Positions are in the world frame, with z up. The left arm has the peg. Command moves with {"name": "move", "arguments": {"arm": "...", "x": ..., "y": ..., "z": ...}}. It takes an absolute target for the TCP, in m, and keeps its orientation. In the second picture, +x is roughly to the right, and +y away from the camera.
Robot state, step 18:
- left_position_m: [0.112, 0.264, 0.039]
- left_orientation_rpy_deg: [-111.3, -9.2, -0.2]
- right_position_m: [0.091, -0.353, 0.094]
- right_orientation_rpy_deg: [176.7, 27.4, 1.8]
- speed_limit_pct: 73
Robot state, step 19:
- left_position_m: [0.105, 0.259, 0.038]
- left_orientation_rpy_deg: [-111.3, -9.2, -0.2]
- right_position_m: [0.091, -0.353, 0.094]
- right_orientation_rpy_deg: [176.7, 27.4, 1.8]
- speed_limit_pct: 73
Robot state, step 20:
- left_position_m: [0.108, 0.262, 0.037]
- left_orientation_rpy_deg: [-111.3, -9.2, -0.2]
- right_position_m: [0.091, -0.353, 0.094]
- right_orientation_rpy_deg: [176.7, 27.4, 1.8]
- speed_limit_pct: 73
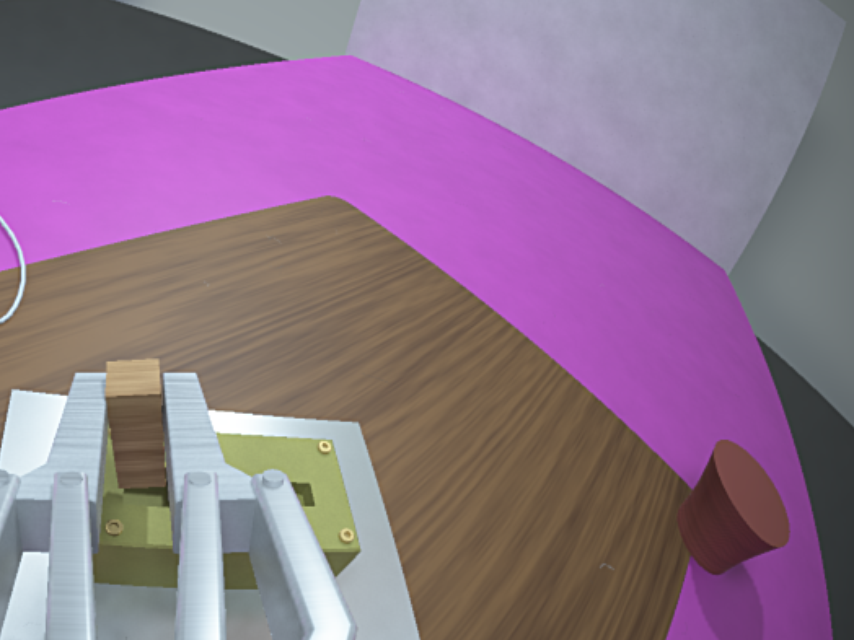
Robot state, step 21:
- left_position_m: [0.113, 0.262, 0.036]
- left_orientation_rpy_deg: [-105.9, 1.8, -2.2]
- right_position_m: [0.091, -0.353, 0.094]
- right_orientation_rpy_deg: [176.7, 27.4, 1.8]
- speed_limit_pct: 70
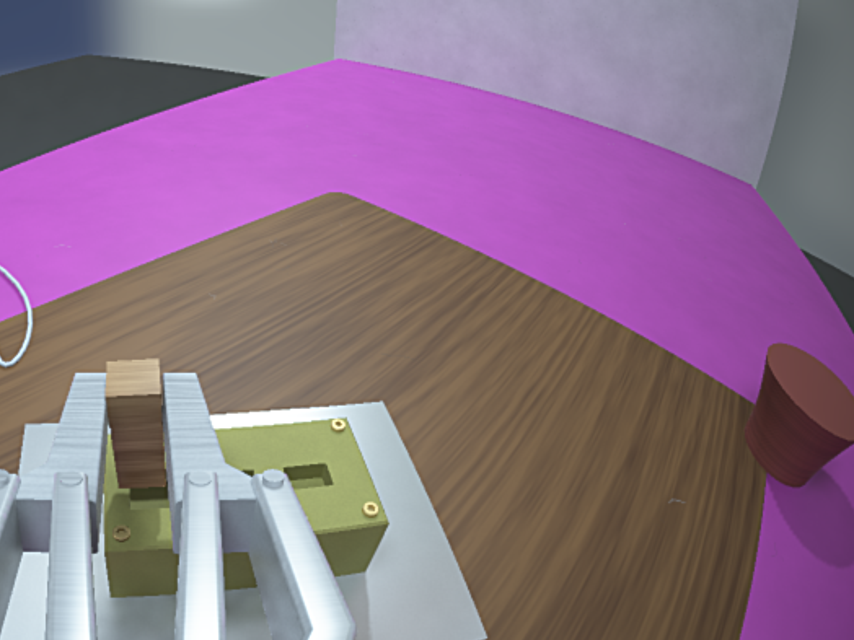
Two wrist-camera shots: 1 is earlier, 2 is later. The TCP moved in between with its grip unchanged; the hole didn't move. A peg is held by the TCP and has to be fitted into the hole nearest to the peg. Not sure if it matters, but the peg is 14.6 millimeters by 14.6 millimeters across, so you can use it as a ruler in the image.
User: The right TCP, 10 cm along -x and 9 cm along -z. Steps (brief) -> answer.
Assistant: Now at [0.091, -0.353, 0.094]
Move by [-0.100, 0.000, -0.090]
x: 0.091 - 0.100 = -0.009
y: -0.353 + 0.000 = -0.353
z: 0.094 - 0.090 = 0.004
Answer: {"name": "move", "arguments": {"arm": "right", "x": -0.009, "y": -0.353, "z": 0.004}}
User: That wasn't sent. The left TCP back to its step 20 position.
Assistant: {"name": "move", "arguments": {"arm": "left", "x": 0.108, "y": 0.262, "z": 0.037}}
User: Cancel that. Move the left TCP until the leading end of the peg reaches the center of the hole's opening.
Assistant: {"name": "move", "arguments": {"arm": "left", "x": 0.117, "y": 0.262, "z": 0.026}}
